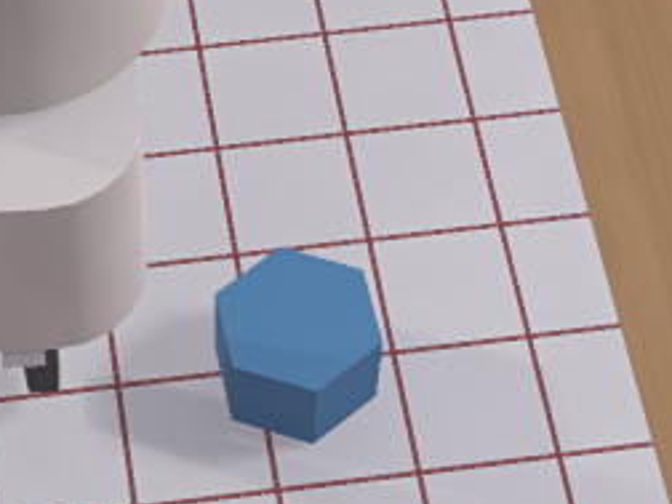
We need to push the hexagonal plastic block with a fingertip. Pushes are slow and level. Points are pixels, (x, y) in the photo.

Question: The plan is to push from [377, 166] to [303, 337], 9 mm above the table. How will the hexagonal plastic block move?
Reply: It slides along with almost no turn.

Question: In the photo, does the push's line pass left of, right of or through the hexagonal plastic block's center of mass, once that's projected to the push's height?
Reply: Through it

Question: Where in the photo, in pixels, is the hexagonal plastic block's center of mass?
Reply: [296, 345]
